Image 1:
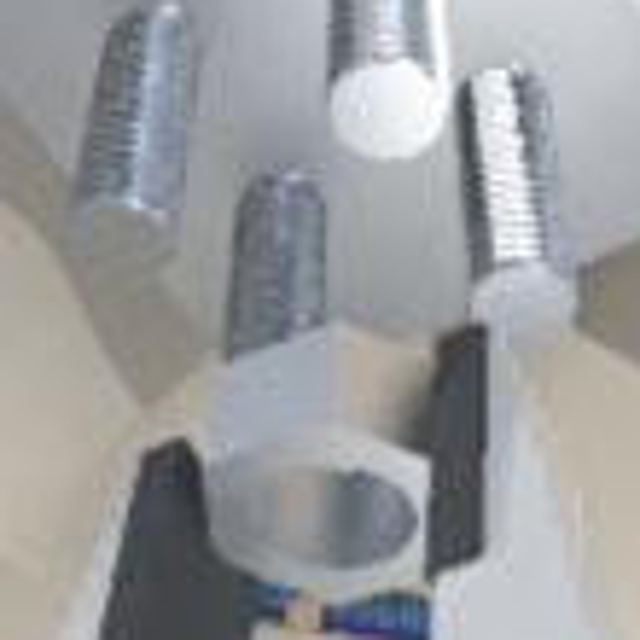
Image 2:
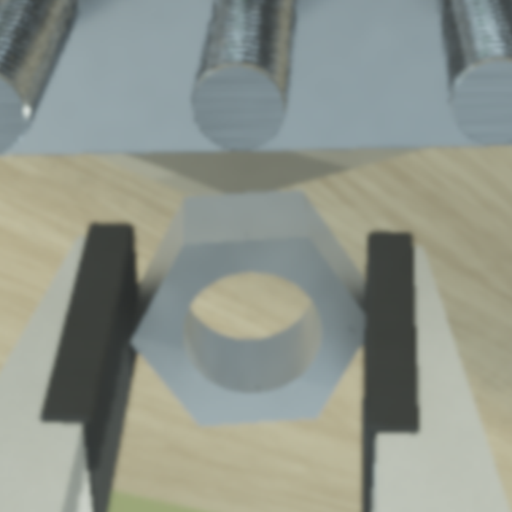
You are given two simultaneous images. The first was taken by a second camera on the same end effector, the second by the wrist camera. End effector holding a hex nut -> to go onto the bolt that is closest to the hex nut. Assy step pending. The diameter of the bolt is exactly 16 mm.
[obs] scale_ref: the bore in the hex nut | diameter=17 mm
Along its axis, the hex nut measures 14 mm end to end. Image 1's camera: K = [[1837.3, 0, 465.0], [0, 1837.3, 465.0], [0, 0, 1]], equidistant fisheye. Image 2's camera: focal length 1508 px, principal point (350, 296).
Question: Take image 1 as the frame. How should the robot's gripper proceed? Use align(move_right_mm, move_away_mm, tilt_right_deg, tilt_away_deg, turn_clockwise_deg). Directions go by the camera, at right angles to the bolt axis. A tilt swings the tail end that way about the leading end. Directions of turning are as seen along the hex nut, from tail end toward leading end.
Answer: align(4.8, -2.5, 3, -5, 0)
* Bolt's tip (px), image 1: (385, 112)
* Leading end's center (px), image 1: (343, 417)
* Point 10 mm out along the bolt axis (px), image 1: (385, 157)
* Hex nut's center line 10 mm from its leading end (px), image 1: (336, 491)
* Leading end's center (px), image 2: (249, 282)
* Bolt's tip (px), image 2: (238, 108)
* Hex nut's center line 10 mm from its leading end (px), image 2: (251, 319)
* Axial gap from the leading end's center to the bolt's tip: 54.2 mm
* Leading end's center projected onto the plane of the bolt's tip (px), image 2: (272, 109)
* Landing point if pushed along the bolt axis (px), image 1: (347, 128)

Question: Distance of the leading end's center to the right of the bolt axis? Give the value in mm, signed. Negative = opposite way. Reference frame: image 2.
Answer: 5.3

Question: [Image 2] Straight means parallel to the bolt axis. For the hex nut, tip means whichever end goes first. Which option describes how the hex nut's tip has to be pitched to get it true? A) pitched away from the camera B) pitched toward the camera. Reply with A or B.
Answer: B

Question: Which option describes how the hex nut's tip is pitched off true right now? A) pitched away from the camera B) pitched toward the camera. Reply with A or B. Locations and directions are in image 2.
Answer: A
